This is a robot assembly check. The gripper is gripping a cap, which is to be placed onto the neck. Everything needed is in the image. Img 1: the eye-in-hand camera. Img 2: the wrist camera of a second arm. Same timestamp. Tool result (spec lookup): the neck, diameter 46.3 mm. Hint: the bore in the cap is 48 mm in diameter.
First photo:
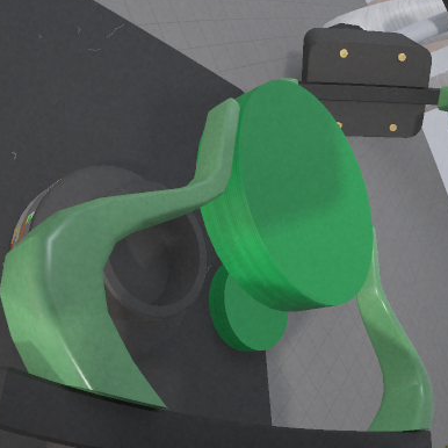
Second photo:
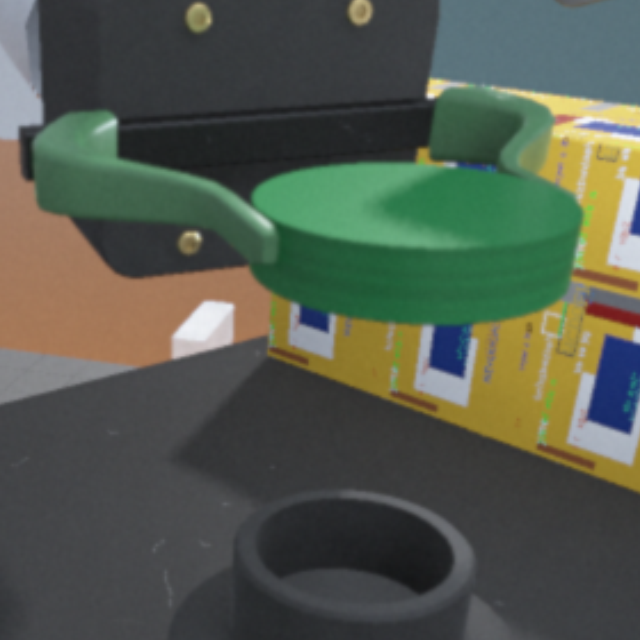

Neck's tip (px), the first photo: (156, 248)
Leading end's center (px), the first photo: (278, 201)
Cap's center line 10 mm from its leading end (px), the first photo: (313, 190)
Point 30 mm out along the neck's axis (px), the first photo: (220, 229)
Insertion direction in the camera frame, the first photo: [-0.82, 0.30, 0.49]
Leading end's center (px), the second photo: (404, 270)
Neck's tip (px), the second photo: (353, 546)
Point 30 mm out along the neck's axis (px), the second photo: (369, 404)
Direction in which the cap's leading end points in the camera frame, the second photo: [0.01, 0.85, 0.52]
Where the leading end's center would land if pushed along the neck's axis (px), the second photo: (371, 541)
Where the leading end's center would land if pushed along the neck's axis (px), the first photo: (146, 243)

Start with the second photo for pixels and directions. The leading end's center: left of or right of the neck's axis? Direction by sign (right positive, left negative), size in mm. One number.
3.3

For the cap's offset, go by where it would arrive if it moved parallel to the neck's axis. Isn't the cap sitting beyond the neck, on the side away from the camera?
Yes
